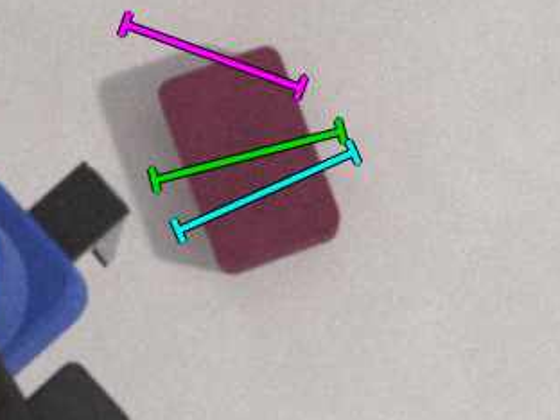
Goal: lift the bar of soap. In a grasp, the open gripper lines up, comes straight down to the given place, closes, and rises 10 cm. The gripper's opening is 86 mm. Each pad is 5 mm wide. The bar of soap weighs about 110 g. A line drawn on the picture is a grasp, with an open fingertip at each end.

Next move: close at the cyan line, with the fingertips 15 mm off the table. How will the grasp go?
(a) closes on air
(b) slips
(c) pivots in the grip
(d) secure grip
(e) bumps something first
d
